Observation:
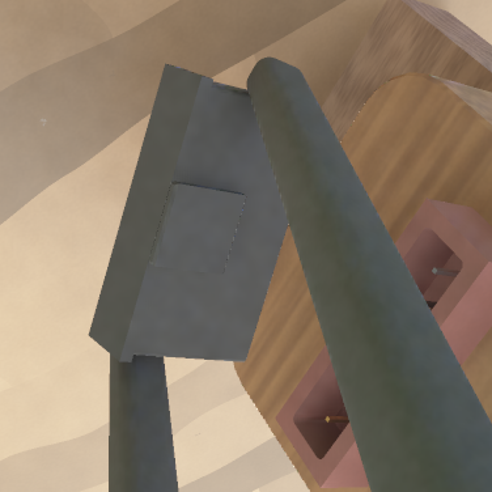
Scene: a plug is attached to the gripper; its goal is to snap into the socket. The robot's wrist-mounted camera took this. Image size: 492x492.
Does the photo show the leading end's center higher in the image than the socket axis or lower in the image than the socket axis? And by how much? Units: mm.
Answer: higher, 15.2 mm
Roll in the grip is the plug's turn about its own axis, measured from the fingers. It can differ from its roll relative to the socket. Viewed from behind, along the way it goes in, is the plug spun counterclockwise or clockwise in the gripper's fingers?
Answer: counterclockwise
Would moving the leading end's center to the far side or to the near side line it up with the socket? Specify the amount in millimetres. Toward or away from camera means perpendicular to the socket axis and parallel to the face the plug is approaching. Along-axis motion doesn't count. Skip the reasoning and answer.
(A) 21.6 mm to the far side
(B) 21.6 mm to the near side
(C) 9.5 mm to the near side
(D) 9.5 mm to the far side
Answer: C
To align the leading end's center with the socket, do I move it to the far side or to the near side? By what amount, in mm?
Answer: near side, 9.5 mm
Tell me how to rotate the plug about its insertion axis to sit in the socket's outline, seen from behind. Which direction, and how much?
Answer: Clockwise, 20 degrees
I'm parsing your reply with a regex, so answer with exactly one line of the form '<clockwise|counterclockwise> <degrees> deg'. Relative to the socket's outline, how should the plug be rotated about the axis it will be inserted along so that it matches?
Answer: clockwise 20 deg
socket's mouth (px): (371, 347)
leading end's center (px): (266, 231)
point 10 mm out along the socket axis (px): (322, 343)
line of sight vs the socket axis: 43°
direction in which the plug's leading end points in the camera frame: [0.84, 0.14, 0.53]
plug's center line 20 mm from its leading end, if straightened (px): (158, 214)
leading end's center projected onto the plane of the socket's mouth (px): (335, 241)
